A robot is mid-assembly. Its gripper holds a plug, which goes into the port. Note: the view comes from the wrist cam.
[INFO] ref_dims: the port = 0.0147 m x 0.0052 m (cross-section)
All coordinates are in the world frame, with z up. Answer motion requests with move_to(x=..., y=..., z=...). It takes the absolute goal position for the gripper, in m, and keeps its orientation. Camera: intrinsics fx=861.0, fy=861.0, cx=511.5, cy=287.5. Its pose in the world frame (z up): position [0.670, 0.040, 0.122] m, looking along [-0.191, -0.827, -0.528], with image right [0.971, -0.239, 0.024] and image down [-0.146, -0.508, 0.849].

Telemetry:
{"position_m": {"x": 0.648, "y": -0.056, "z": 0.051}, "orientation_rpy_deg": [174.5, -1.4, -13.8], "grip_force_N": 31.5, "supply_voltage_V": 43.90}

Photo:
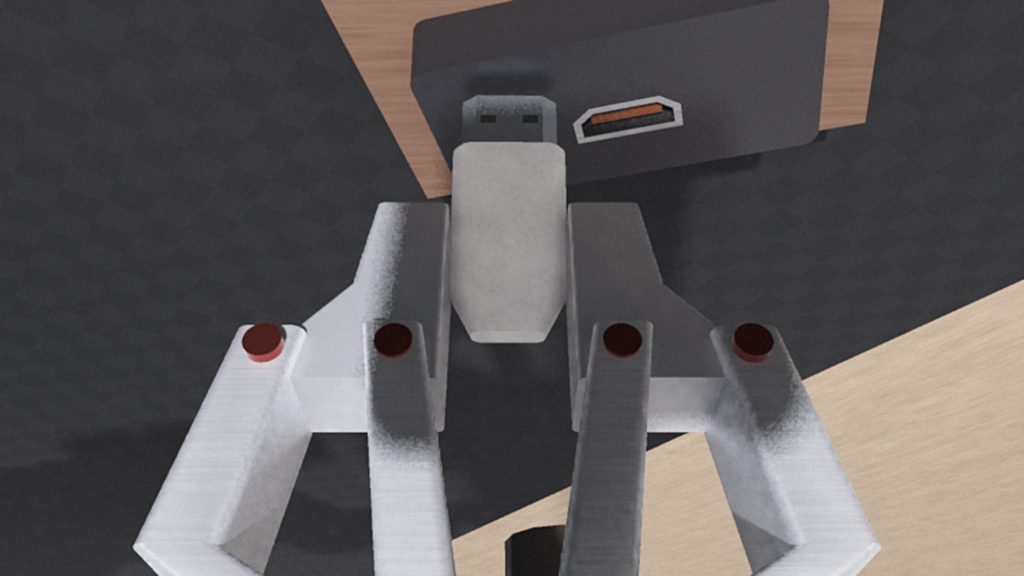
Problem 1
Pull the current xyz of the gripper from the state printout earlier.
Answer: {"x": 0.648, "y": -0.056, "z": 0.051}

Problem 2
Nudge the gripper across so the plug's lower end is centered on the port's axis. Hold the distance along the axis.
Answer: move_to(x=0.665, y=-0.066, z=0.051)

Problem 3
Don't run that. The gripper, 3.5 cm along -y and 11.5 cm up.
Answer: move_to(x=0.648, y=-0.091, z=0.166)
